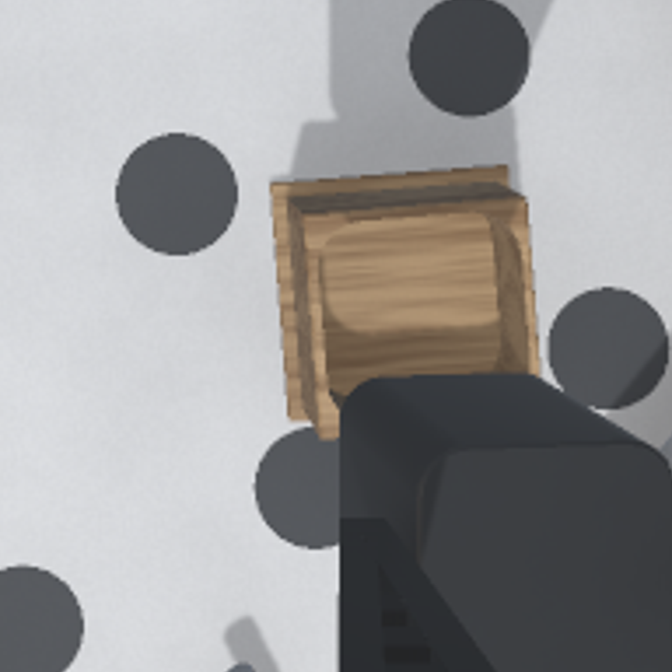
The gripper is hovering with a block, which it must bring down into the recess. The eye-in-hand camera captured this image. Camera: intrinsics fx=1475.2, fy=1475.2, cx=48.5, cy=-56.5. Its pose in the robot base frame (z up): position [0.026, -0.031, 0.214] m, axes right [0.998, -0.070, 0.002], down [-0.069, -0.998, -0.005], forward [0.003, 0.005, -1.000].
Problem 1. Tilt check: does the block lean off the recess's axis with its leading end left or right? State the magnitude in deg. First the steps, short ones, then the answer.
Leading end at (450, 489)
20 mm back along its center line: (533, 565)
If it were straight, that would be at (510, 569)
The difference has a component of 22.9 px right
At about 10.98 px/mm, that's 22.9 / 10.98 = 2.1 mm
Its tail end leans asin(2.1 / 20) = 6° that way, so its leading end points left
Final answer: 6° left

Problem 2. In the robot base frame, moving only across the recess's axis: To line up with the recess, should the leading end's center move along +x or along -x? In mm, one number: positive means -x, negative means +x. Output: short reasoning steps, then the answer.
Move right ≈ 8.5 mm, along [1.00, -0.07, 0.00]
Move toward the bottom of the picture ≈ -7.0 mm, along [-0.07, -1.00, 0.00]
x: 8.5 × 1.0 + -7.0 × -0.07 = 9.0 mm
Final answer: -9.0

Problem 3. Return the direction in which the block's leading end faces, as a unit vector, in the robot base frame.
[-0.11, -0.01, -0.99]

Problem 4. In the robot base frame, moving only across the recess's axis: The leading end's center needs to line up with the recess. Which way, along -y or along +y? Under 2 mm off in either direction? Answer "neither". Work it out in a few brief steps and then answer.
Move right ≈ 8.5 mm, along [1.00, -0.07, 0.00]
Move toward the bottom of the picture ≈ -7.0 mm, along [-0.07, -1.00, 0.00]
y: 8.5 × -0.07 + -7.0 × -1.0 = 6.4 mm
Final answer: +y

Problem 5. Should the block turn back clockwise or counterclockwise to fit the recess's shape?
counterclockwise

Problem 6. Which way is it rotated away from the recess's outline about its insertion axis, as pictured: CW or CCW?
CW

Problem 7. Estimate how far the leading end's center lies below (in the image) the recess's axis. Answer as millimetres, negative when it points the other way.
7.0

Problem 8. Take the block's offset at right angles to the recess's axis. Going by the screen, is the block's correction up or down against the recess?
The correction is up on the screen.

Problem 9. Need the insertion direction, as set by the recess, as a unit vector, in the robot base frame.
[0.00, 0.00, -1.00]
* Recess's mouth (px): (424, 318)
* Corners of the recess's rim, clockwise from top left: (314, 224), (518, 208), (534, 413), (330, 429)
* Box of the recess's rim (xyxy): [314, 208, 534, 429]
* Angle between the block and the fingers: 7°
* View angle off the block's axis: 28°
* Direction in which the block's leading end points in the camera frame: [-0.11, 0.02, 0.99]
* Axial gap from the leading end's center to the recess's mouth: 43.4 mm
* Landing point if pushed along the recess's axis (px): (361, 371)
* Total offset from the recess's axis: 11.0 mm
